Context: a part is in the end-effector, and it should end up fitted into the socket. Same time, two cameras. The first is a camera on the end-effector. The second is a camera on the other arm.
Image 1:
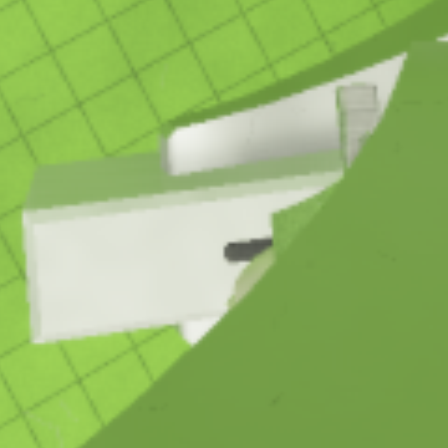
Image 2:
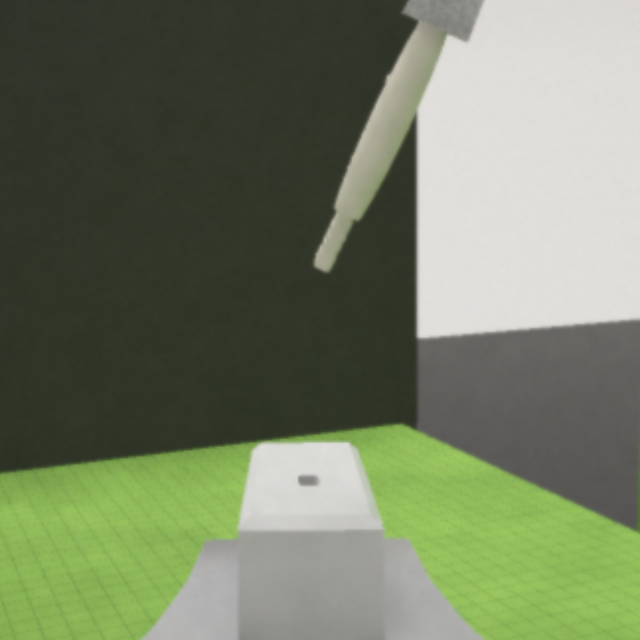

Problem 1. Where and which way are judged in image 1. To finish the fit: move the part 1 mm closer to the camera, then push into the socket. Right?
No. That move goes the wrong way. Swing the part's tail end 14° left and 24° farther from the camera, pivoting on its tip. Turn it 3° counterclockwise, as seen from its tail end. Move the part 1 mm farther from the camera. Then push it straight in.
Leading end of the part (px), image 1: [253, 304]
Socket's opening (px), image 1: [250, 250]
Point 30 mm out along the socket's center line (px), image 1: [262, 352]
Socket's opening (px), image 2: [308, 480]
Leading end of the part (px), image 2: [322, 264]
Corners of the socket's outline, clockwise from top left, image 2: [298, 474], [318, 474], [319, 486], [298, 486]
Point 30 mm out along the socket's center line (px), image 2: [307, 181]
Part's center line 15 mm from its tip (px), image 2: [387, 125]
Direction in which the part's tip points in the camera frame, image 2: [-0.41, 0.86, 0.29]
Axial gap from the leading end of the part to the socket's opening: 22 mm
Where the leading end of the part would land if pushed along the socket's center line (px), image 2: [322, 479]
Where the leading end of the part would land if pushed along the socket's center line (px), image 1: [246, 236]
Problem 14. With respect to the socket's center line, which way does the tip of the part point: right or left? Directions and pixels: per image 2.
Left
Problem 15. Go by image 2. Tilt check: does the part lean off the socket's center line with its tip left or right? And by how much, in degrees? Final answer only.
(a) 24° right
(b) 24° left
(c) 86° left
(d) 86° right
b
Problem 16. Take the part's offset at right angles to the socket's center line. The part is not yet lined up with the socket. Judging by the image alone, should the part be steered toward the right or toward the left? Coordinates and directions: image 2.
Toward the left
